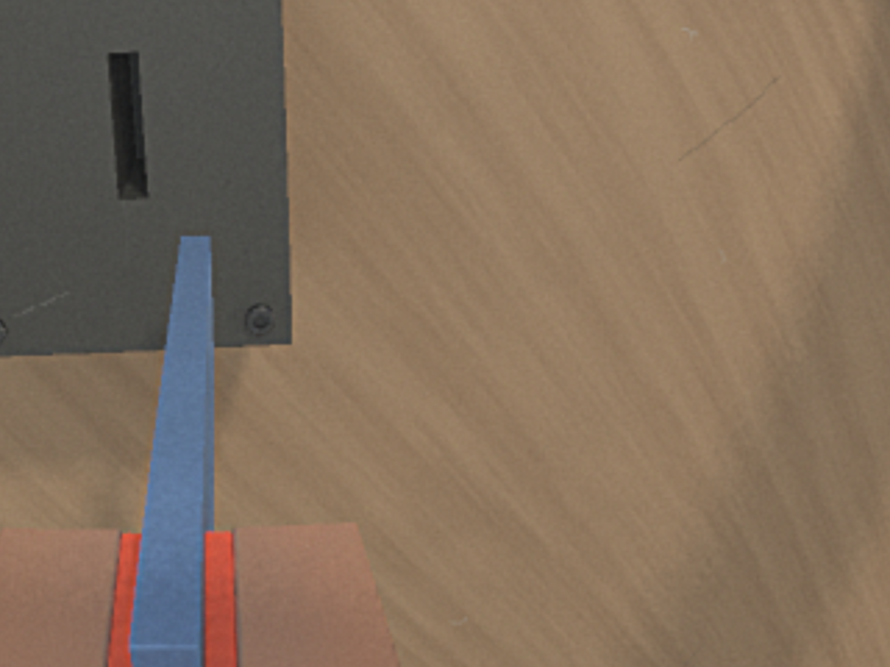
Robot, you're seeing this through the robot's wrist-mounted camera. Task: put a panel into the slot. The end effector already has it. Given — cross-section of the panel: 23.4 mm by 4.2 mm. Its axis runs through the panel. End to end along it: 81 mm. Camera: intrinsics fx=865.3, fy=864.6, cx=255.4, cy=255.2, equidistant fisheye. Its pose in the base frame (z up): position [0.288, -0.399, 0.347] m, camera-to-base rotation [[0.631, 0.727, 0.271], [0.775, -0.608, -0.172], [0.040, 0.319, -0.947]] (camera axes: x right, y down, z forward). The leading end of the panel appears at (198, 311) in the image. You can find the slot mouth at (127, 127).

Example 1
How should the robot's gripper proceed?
Move the panel 17.1 mm left and 20.6 mm towards the camera. Then guide it straight in.
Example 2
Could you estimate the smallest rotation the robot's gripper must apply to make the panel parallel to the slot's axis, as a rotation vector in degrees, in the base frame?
[0, 0, 0]
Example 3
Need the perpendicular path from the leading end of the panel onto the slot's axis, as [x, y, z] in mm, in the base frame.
[-26.0, 6.5, 0.0]
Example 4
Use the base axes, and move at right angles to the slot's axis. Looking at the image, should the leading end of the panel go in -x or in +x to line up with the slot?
-x
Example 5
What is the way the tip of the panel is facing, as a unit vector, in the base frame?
[0.00, 0.00, -1.00]
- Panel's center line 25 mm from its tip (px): (194, 389)
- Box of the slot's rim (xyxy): [107, 51, 148, 200]
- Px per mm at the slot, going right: 6.2
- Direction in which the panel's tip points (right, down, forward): [-0.04, -0.32, 0.95]
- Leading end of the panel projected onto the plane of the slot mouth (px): (200, 268)
